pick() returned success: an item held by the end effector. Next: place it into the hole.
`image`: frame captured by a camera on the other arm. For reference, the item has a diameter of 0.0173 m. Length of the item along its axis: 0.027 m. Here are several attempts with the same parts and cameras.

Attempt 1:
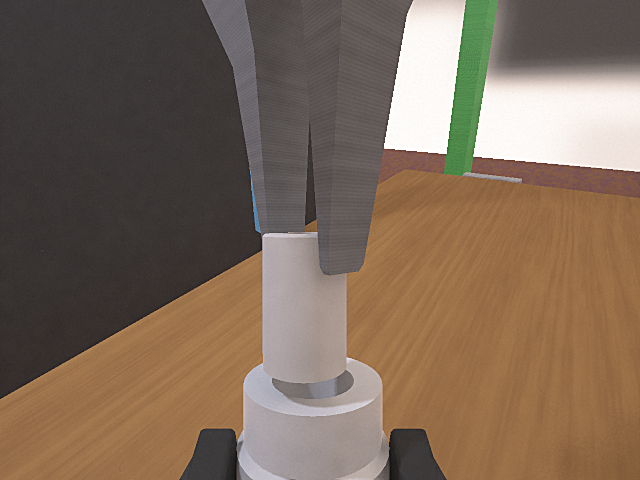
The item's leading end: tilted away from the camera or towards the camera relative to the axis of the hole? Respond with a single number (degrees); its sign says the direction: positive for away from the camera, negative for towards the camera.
0
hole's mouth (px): [312, 378]
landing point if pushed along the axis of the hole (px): [304, 388]

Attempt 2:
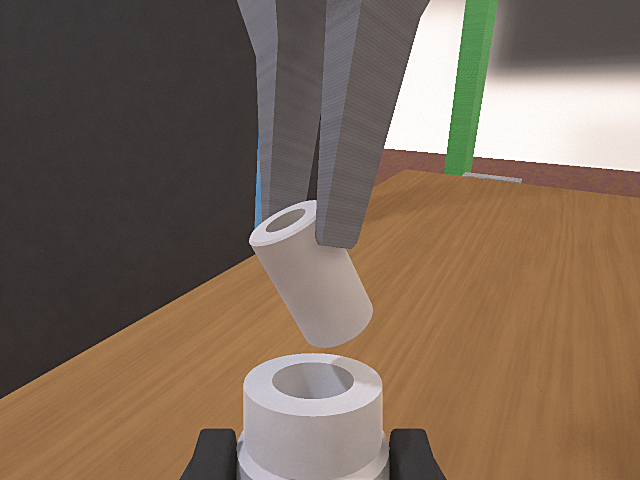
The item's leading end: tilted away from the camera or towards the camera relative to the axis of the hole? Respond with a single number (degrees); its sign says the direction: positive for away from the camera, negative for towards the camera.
23
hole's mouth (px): [312, 378]
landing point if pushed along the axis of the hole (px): [337, 370]

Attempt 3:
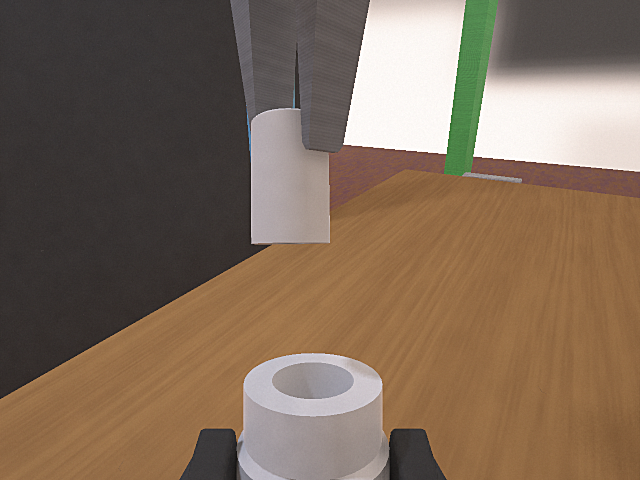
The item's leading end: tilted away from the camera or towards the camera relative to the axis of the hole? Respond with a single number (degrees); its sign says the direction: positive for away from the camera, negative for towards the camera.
-5
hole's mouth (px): [312, 378]
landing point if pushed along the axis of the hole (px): [291, 378]

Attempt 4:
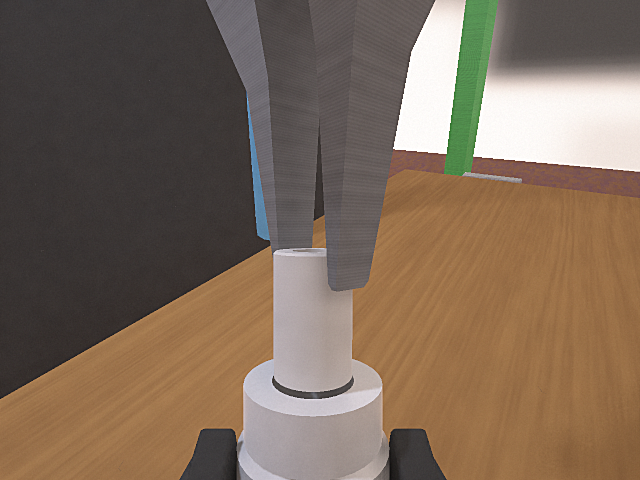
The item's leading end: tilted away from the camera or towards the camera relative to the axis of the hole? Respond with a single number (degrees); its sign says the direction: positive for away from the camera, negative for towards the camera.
0
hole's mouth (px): [312, 378]
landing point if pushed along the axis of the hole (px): [312, 378]
